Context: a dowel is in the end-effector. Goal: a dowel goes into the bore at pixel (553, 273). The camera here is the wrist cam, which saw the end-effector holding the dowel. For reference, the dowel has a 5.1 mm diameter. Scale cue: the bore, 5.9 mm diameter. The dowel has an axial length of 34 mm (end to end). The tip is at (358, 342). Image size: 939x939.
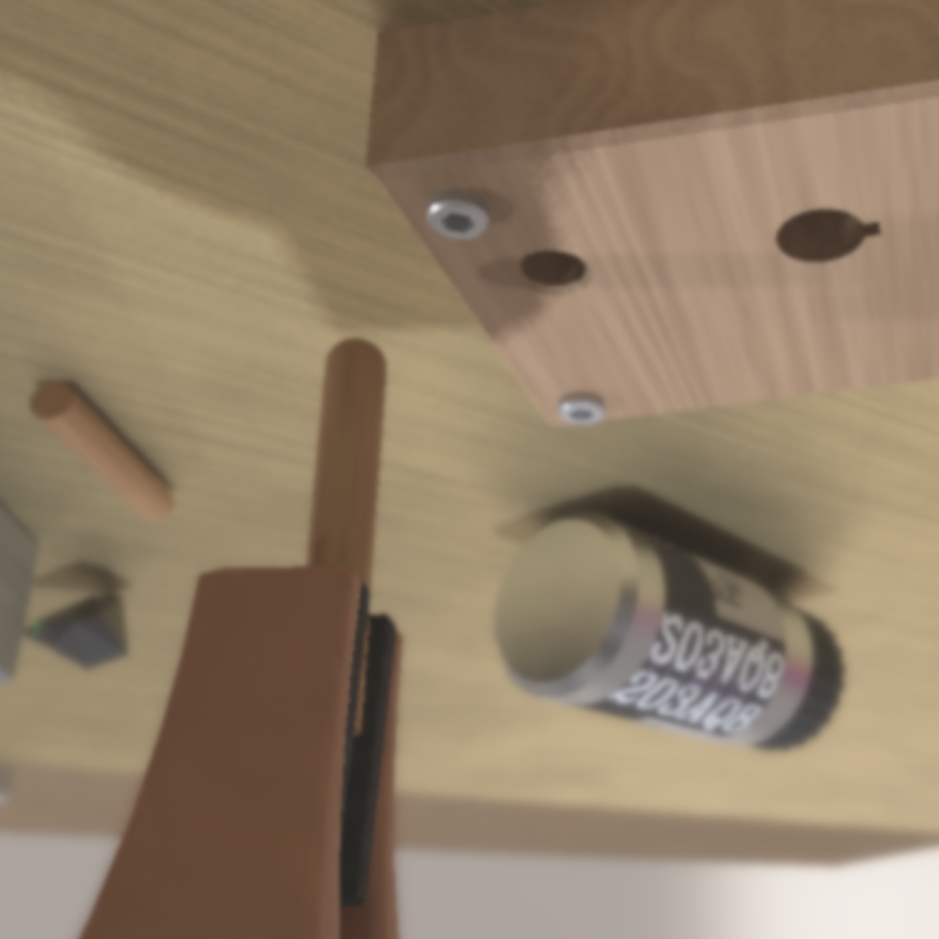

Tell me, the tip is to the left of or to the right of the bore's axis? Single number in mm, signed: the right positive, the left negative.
-16.3
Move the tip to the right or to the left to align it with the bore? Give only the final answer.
right
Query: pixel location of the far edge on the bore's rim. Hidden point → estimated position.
(550, 291)
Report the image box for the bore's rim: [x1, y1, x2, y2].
[520, 254, 586, 291]
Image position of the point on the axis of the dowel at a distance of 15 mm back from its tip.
(344, 501)
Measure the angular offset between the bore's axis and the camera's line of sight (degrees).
56°
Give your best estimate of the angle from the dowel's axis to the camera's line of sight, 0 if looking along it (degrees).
60°
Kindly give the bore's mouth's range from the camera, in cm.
11.3 cm
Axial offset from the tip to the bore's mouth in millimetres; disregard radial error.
6.9 mm
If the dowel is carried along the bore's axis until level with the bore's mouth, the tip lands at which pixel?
(364, 274)
